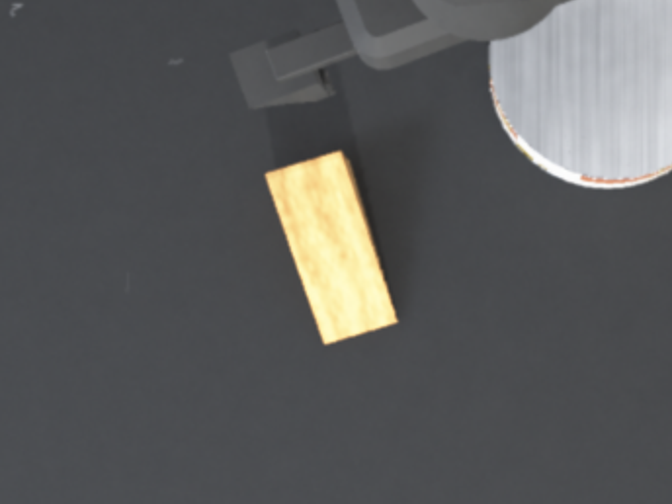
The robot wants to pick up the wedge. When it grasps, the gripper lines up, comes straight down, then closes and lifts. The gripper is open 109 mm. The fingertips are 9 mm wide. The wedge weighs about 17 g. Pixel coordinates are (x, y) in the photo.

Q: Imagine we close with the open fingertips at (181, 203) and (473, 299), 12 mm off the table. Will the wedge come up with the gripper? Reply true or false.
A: false
